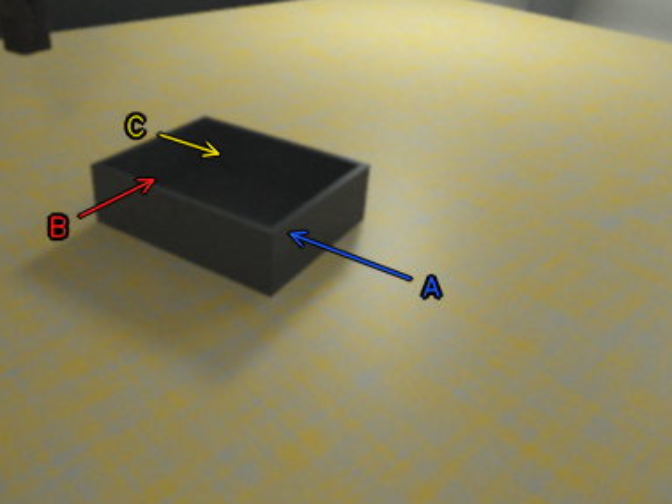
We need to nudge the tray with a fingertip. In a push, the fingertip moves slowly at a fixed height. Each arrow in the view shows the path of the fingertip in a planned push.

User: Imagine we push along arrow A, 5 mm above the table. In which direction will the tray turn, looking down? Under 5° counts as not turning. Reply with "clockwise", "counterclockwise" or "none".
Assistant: none
